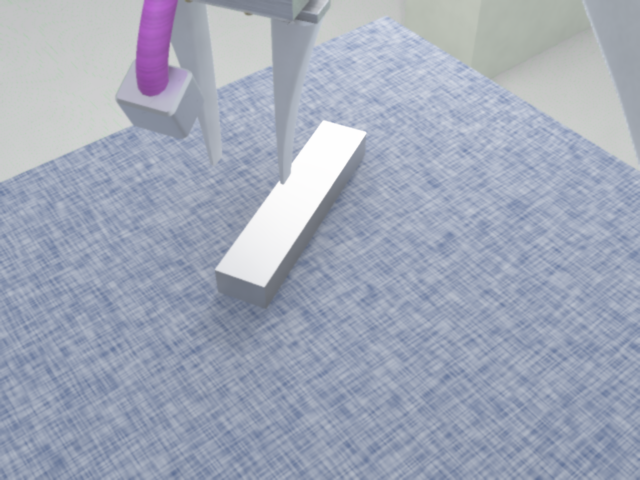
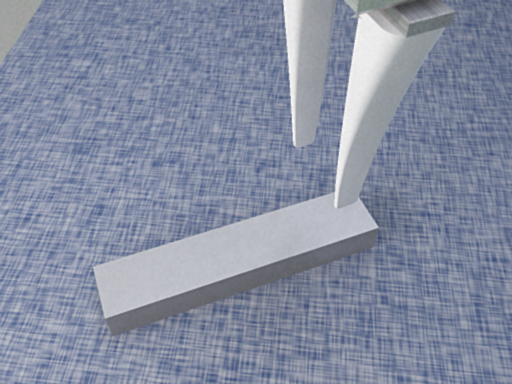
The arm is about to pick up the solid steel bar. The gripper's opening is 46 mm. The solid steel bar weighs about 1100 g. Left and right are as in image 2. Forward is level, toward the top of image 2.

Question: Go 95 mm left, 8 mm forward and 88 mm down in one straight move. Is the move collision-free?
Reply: No.
